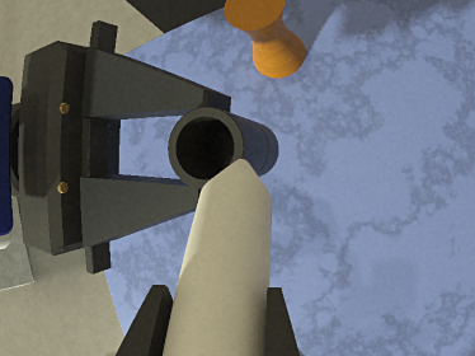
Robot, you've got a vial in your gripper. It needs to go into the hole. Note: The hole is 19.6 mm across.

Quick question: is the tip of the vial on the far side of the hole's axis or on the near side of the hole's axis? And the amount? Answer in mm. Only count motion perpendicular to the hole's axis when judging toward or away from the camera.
15 mm to the near side
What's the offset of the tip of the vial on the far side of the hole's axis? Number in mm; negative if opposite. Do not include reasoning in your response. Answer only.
-15
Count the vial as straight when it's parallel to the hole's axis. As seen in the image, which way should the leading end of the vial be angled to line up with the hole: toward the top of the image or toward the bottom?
bottom
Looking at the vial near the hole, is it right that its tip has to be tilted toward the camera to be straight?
Yes
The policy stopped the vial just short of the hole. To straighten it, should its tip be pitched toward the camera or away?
Its tip should be pitched toward the camera.
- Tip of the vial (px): (241,165)
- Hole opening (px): (204,148)
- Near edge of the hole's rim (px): (234,147)
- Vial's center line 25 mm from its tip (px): (231,231)
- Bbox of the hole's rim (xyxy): [175, 116, 234, 179]
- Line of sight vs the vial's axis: 35°
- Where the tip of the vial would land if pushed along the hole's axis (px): (250,164)
